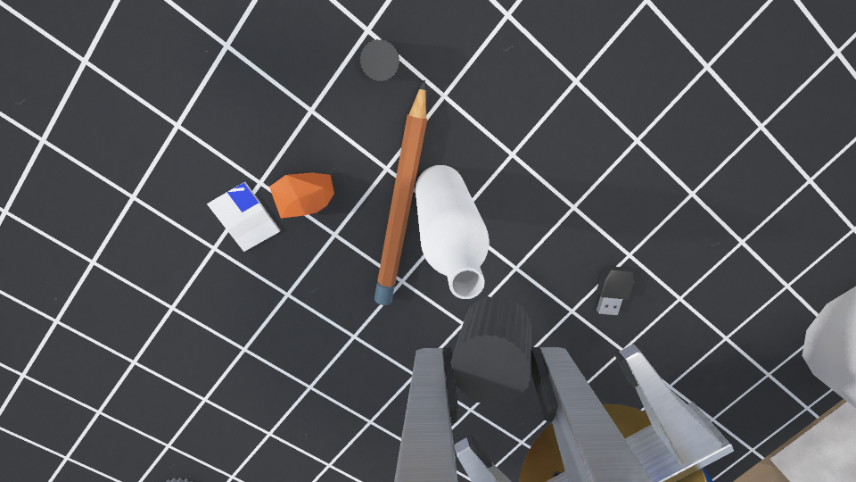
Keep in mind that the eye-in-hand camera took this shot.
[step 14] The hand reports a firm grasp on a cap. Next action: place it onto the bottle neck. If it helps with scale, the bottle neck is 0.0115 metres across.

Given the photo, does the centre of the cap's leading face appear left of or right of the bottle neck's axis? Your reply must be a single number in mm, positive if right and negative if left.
4.6

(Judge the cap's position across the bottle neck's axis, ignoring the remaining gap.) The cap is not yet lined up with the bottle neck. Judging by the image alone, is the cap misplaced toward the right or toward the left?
Toward the right

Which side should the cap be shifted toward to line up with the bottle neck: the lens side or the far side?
the far side

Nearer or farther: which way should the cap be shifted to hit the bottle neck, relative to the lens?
Farther

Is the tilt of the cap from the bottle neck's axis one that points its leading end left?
no

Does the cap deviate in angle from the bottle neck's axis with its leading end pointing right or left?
right

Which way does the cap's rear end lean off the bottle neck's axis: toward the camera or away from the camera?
toward
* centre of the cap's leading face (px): [497, 326]
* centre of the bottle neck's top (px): [467, 283]
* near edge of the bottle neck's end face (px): [462, 268]
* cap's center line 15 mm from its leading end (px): [492, 355]
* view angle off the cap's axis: 26.5°
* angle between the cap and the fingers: 23.2°
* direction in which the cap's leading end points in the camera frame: [0.21, -0.27, 0.94]
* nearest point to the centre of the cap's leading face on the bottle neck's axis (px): [481, 334]
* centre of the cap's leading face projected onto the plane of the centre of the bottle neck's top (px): [479, 277]
